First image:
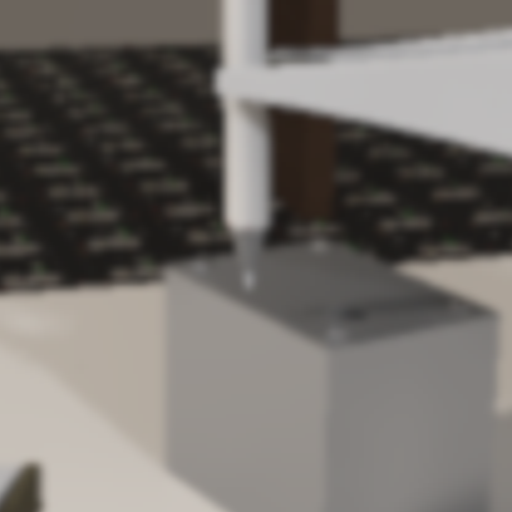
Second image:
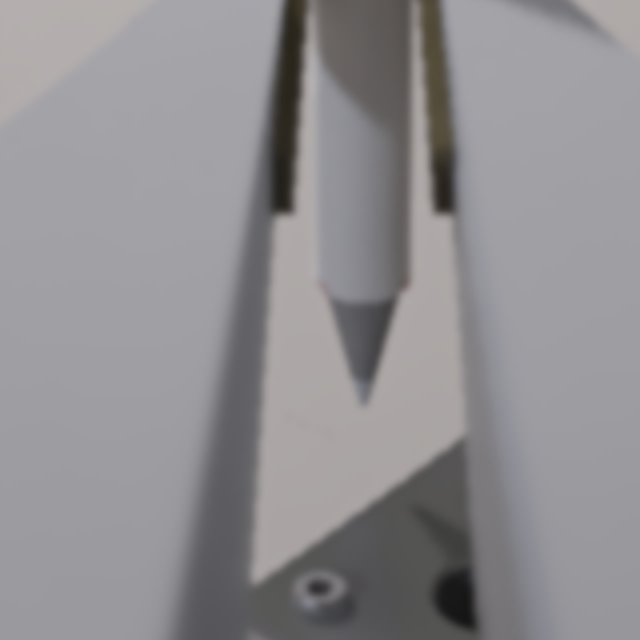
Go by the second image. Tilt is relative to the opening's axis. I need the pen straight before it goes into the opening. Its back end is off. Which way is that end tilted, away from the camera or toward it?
Away from the camera.
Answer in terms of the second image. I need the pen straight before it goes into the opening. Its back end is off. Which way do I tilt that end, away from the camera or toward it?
Toward the camera.
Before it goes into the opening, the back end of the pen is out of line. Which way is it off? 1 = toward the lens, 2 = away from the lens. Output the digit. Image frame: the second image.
2
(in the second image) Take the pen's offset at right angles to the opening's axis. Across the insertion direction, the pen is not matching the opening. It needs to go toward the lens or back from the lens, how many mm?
Toward the lens, 16.6 mm.
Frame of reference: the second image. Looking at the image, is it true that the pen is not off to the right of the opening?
Yes
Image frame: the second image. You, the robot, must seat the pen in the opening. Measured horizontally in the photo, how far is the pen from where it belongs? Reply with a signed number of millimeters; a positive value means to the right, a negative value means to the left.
-10.0 mm
